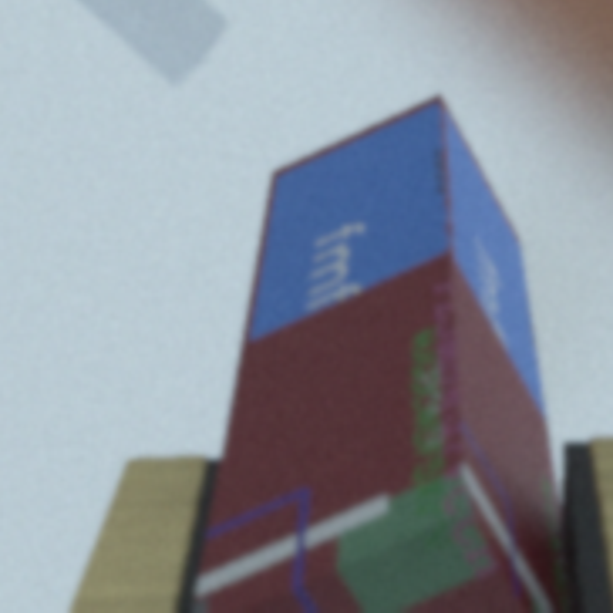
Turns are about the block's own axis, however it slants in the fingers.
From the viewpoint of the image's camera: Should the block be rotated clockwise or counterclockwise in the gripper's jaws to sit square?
Clockwise

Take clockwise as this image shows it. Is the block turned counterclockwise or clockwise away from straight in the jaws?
Counterclockwise
